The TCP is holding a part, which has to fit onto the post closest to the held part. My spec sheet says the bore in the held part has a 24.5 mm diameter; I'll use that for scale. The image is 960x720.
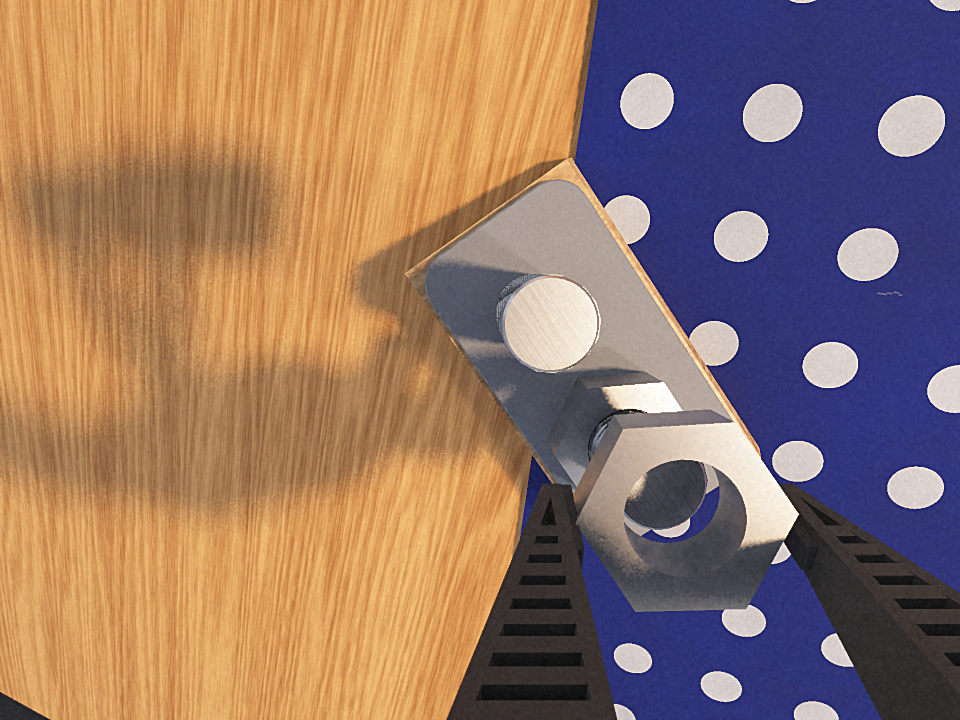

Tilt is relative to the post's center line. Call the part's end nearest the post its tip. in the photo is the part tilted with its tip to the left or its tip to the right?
right
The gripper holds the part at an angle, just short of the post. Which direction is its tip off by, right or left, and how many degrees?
Right, 6 degrees
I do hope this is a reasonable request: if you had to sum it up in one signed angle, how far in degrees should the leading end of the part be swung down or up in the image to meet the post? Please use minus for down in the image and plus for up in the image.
+5°
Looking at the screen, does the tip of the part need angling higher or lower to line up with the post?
Higher
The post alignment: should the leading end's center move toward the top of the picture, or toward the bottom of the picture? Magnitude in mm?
0 mm
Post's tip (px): (660, 486)
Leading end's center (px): (666, 492)
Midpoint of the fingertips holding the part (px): (665, 494)
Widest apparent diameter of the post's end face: 89 px
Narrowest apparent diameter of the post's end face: 84 px
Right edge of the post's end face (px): (704, 486)
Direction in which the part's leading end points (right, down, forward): [0.11, -0.06, 0.99]
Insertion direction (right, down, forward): [0.00, -0.14, 0.99]
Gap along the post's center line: 5 mm
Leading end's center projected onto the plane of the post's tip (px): (660, 485)
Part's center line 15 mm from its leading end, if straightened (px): (687, 516)
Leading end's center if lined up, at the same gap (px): (666, 492)
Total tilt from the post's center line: 8 degrees
